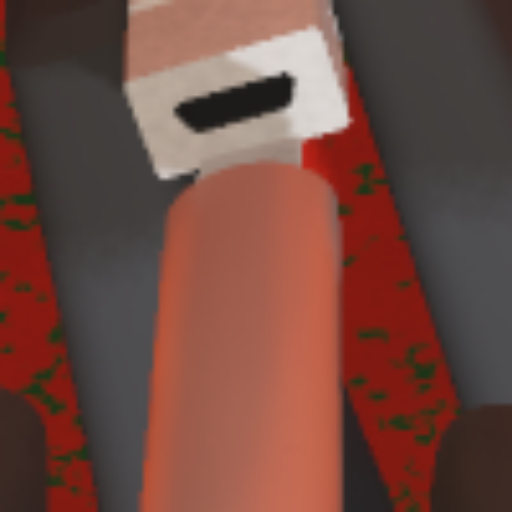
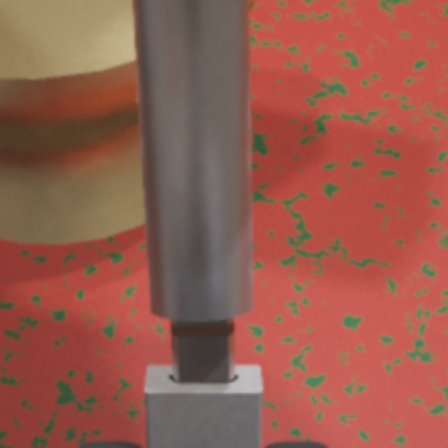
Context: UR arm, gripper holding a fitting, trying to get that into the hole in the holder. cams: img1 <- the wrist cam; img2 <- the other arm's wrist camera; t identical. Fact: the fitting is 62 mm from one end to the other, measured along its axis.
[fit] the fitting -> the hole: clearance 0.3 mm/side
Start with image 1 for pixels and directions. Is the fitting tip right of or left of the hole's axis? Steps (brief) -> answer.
Leading end at (253, 155), hole at (237, 104)
Gap along the axis ≈ 0.9 mm
Pushed straight in, it lands at (253, 145)
Its miss has a component of 14.0 px right
Scale that way ≈ 21.33 px/mm
Offset = 14.0 / 21.33 = 0.7 mm
=> right
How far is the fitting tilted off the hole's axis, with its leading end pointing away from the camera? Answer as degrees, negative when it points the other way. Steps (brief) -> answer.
Leading end at (253, 155)
20 mm back along its center line: (245, 392)
If it were straight, that would be at (263, 396)
The difference has a component of 5.3 px toward the camera
At about 20.11 px/mm, that's 5.3 / 20.11 = 0.3 mm
Its back end leans asin(0.3 / 20) = 1° that way, so its leading end points away from the camera
=> 1
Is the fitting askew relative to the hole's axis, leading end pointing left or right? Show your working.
Leading end at (253, 155)
20 mm back along its center line: (245, 392)
If it were straight, that would be at (263, 396)
The difference has a component of 18.5 px left
At about 24.38 px/mm, that's 18.5 / 24.38 = 0.8 mm
Its back end leans asin(0.8 / 20) = 2° that way, so its leading end points right
=> right
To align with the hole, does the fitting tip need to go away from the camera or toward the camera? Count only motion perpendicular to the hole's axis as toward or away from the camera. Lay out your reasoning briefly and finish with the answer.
Image 1: leading end at (253, 155), hole at (237, 104)
Image 2: leading end at (204, 379), hole at (203, 378)
Let g be the gap along the axis, d the offset away from image 1's camera, and s the offset to the right in image 1
s ≈ 0.7 mm
In image 1 it looks 2.4 mm out along the axis: 0.48 g + 0.88 d = 2.4
In image 2 it looks -0.1 mm out along the axis: 0.91 g - 0.39 d - 0.11 s = -0.1
Solving: g = 0.9 mm, d = 2.2 mm
=> toward
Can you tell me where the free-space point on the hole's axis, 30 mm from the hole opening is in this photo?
(250, 484)
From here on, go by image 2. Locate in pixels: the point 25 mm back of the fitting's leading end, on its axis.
(192, 47)
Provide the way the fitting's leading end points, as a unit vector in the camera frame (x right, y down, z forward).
[0.03, 0.88, 0.47]
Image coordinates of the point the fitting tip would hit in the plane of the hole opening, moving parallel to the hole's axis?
(204, 390)
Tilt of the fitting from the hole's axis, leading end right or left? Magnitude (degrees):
right, 2 deg
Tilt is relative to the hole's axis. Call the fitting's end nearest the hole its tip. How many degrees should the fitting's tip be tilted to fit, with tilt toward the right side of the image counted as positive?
-2°
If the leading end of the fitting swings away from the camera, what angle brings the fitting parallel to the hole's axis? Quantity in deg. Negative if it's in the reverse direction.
1
